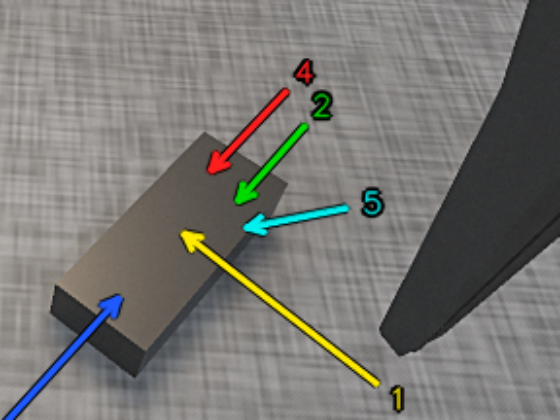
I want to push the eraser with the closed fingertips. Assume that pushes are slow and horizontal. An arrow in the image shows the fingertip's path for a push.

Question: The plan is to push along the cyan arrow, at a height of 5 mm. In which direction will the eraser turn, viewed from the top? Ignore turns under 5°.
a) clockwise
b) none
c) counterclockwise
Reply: c
